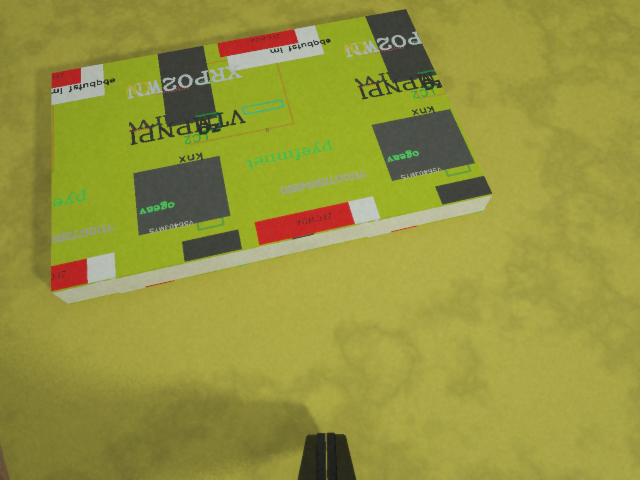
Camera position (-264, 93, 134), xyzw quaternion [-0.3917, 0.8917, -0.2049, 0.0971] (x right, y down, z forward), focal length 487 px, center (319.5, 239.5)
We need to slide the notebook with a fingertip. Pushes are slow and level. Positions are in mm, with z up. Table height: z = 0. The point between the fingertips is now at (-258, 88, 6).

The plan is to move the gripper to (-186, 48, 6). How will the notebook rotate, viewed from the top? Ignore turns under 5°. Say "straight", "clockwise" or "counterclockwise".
straight

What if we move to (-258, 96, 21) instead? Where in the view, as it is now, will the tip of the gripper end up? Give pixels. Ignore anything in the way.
(300, 465)

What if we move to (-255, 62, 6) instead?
(392, 359)

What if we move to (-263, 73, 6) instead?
(384, 412)

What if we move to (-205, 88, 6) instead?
(195, 290)

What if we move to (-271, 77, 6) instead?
(395, 454)
